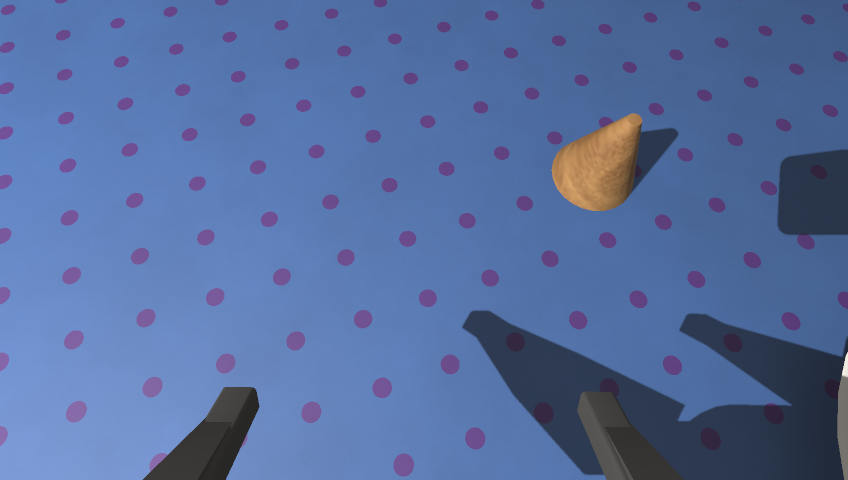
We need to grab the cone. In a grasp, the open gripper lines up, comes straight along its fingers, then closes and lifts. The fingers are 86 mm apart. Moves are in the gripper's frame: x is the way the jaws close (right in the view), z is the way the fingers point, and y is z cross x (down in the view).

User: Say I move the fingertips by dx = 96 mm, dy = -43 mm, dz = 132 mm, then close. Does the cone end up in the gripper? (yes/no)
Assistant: yes

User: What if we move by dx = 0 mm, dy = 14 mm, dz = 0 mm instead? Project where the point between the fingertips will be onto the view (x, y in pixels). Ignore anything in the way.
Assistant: (418, 435)
